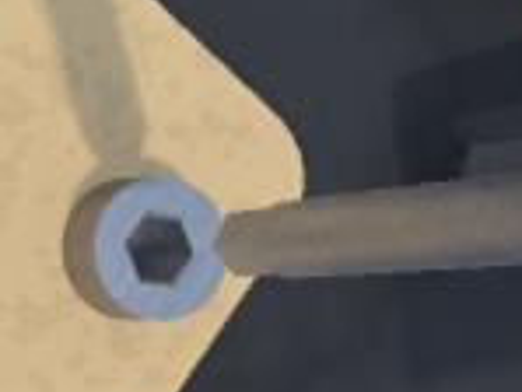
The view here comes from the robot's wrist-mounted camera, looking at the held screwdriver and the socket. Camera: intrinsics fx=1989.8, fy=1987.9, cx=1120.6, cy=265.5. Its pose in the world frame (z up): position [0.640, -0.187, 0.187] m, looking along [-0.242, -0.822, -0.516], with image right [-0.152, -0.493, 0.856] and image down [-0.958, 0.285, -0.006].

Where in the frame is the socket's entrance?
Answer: (163, 248)

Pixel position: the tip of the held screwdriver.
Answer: (248, 243)

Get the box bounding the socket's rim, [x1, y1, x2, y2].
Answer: [131, 215, 195, 282]

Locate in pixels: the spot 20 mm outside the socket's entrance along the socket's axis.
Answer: (283, 246)

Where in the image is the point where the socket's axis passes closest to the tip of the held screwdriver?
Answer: (285, 246)

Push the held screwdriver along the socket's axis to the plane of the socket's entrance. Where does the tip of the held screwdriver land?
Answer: (126, 245)

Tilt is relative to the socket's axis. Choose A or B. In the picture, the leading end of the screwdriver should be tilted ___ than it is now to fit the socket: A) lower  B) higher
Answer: B

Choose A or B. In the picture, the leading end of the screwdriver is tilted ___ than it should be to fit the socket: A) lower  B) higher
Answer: A

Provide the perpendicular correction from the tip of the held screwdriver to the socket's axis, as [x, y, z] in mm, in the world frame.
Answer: [-1.5, -3.9, 0.0]

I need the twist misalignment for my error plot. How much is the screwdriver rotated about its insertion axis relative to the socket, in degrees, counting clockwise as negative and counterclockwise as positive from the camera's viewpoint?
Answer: 13.3°

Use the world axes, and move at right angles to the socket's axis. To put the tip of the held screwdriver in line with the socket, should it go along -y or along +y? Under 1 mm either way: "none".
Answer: -y

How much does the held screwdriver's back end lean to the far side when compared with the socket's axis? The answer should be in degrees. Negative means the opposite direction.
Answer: -13.5

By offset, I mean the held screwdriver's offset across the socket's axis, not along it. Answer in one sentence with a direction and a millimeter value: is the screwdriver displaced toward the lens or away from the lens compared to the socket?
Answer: It is displaced 4.2 mm toward the lens.

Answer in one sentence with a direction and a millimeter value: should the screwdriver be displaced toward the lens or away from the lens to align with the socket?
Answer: It should be displaced 4.2 mm away from the lens.

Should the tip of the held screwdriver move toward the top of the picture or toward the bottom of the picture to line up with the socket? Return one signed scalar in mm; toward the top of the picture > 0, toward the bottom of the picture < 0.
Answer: -0.4

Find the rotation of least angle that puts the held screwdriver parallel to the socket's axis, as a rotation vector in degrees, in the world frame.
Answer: [13, -5, 0]

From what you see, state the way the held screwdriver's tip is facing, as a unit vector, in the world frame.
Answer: [-0.09, -0.22, -0.97]

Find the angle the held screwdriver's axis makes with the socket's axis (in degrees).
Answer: 13.6 deg
